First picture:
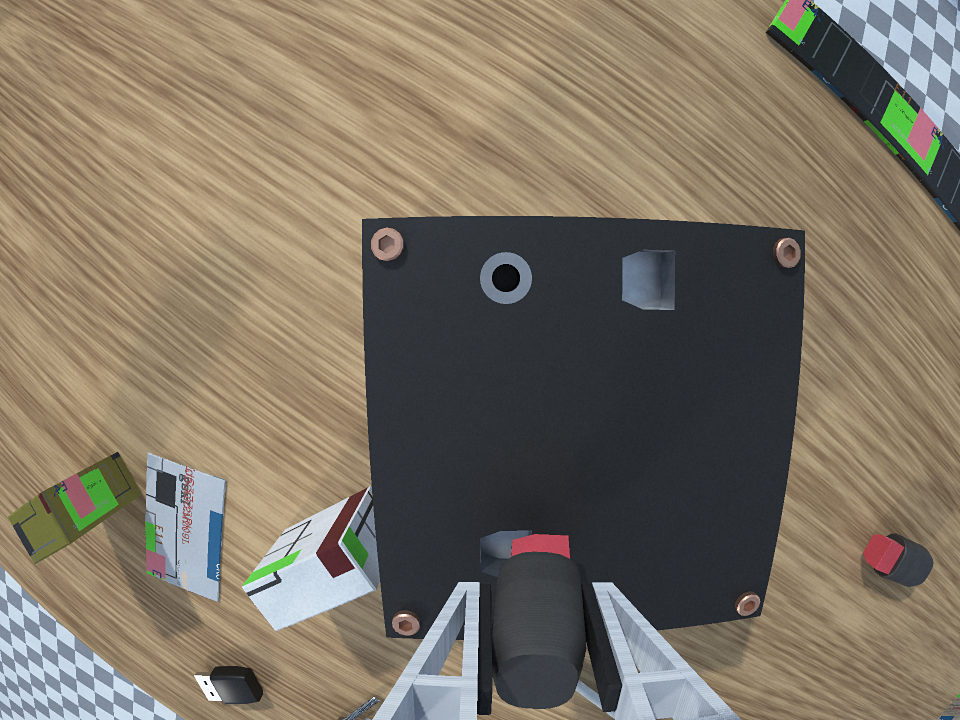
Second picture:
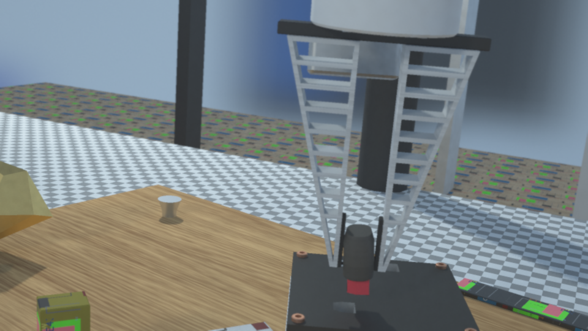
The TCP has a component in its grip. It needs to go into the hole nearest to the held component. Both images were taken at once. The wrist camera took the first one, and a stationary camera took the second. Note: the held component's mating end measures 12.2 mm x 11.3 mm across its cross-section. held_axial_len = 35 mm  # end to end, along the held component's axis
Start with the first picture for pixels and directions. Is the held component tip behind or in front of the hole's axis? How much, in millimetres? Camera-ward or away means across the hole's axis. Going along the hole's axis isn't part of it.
in front, 3.6 mm

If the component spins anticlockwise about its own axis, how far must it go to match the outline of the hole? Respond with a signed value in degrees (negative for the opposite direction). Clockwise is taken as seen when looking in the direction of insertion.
2

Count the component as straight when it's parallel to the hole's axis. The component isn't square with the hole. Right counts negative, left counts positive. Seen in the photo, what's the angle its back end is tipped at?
6°

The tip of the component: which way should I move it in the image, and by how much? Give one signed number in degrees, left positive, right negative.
6°

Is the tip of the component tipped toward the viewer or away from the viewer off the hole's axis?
toward
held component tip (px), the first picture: (538, 557)
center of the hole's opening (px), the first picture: (505, 555)
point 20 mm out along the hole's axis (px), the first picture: (508, 603)
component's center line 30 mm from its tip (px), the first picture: (537, 663)
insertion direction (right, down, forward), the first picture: [-0.01, -0.15, 0.99]
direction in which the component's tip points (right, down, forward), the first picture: [0.07, -0.29, 0.95]
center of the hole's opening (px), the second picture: (344, 307)
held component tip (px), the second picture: (357, 288)
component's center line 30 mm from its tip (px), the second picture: (359, 238)
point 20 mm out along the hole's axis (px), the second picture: (347, 271)
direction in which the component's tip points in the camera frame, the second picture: [0.02, 0.93, 0.38]
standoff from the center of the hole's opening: 9.1 mm
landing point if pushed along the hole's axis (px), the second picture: (356, 304)
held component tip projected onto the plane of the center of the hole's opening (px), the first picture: (535, 537)

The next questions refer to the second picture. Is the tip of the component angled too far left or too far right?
Too far right

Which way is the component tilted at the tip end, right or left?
Right
